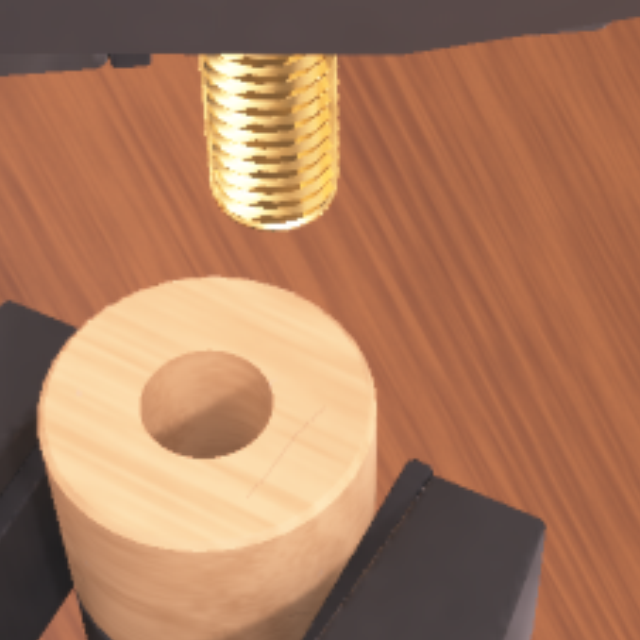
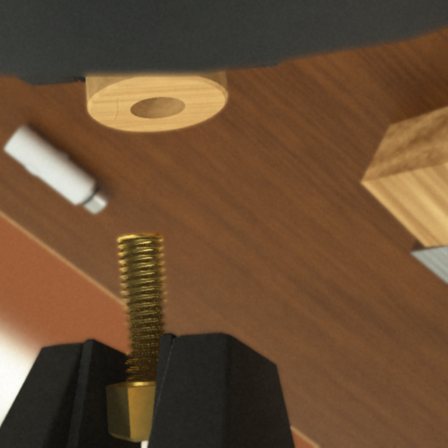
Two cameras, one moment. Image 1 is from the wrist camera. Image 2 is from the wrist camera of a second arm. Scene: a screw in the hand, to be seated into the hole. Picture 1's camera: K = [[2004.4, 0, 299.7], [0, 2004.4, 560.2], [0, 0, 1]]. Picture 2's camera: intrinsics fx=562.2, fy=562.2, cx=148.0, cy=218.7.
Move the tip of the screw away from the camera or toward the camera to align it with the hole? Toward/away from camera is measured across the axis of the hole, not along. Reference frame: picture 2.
toward
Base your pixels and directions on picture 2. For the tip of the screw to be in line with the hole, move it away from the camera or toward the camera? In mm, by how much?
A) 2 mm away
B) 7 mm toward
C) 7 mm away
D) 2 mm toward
D
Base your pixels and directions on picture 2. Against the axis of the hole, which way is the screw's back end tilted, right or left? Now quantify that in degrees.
0°
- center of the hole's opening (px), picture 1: (206, 403)
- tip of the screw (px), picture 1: (275, 186)
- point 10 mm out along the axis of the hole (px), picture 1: (192, 281)
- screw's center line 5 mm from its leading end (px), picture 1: (270, 108)
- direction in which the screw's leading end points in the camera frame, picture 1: [0.03, 0.53, 0.85]
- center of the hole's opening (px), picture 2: (157, 108)
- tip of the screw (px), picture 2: (140, 237)
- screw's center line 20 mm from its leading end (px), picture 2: (151, 400)
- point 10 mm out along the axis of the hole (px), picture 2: (163, 183)
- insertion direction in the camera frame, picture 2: [-0.07, -0.98, 0.19]
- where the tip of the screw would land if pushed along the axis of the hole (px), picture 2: (131, 117)
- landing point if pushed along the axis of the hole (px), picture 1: (286, 394)
